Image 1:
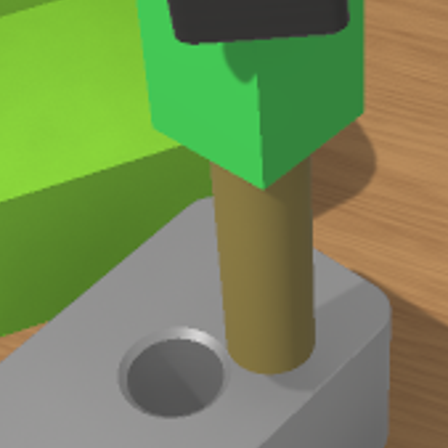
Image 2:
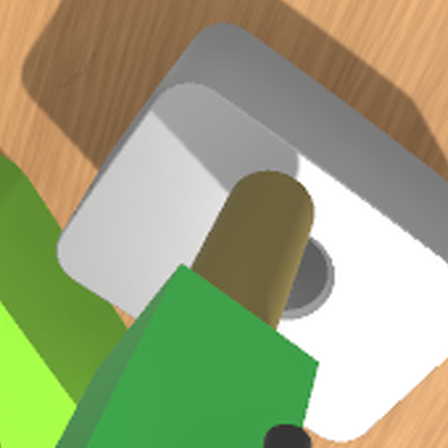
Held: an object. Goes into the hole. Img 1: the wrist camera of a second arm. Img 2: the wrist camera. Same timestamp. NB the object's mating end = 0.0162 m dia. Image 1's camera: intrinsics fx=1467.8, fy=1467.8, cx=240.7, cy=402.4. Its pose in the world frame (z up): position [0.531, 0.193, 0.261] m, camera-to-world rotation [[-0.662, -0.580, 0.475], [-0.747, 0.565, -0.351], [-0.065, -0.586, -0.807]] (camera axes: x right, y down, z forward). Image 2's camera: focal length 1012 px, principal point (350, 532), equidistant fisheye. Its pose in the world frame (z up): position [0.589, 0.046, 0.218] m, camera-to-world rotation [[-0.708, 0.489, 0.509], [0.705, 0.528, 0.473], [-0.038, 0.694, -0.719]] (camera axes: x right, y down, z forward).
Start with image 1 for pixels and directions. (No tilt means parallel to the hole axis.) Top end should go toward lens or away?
toward
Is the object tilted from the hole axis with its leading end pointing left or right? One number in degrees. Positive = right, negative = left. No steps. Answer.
-1
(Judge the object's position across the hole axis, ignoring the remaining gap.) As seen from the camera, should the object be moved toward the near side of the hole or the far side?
far
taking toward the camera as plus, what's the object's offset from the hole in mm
+3 mm
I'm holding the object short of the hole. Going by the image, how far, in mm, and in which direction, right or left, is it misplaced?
18 mm, right
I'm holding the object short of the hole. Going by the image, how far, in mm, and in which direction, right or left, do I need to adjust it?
18 mm, left
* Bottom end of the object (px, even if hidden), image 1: (271, 349)
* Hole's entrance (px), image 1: (174, 372)
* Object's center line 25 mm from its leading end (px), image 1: (265, 249)
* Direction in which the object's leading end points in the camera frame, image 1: [0.05, 0.65, 0.76]
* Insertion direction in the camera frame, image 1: [0.07, 0.59, 0.81]
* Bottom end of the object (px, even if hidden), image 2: (272, 206)
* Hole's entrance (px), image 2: (281, 275)
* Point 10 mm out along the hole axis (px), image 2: (276, 300)
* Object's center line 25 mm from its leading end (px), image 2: (244, 271)
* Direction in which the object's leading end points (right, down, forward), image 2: [0.12, -0.69, 0.72]
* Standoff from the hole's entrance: 7 mm
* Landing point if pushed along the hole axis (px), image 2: (276, 190)
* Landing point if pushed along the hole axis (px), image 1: (273, 371)
